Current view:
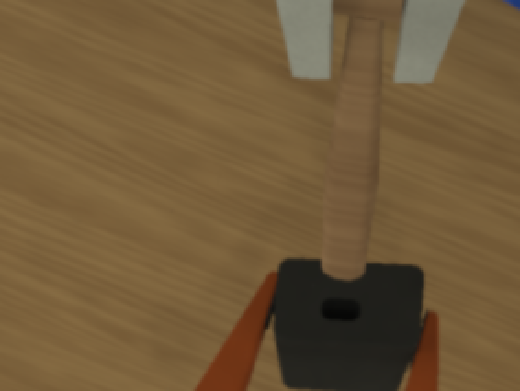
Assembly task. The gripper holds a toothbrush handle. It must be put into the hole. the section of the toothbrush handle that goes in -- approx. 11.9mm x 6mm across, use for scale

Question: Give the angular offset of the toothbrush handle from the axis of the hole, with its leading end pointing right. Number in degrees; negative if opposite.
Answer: 0

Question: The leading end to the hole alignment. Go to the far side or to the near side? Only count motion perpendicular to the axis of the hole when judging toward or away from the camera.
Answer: near side

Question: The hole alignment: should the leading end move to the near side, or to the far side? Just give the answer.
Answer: near side

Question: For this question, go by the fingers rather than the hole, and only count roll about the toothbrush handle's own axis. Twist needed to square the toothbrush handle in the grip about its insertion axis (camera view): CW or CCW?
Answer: CCW

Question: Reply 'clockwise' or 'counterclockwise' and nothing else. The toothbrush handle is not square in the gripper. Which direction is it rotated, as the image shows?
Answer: clockwise

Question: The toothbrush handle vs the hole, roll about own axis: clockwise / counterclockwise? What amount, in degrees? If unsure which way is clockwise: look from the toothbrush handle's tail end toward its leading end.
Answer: clockwise, 6 degrees

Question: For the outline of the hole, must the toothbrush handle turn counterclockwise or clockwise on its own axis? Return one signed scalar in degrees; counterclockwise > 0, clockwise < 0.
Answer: 6

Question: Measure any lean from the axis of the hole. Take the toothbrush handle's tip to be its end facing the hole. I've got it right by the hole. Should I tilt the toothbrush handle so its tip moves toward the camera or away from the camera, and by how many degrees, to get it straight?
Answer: Tip away from the camera, 3°

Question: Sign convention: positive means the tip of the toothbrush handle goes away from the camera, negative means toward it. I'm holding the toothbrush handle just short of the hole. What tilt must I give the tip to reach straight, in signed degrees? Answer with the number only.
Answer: 3
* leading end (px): [342, 273]
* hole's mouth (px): [340, 309]
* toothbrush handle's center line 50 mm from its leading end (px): [352, 168]
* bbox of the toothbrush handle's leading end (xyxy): [329, 266, 355, 280]
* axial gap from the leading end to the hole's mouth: 25 mm
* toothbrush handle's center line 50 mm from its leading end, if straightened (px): [349, 180]
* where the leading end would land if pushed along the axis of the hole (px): [340, 305]
